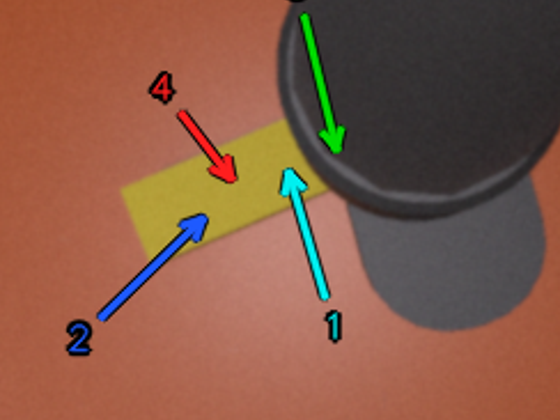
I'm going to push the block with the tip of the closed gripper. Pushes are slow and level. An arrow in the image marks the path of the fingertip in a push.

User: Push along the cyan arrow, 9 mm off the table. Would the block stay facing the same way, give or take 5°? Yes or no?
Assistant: No
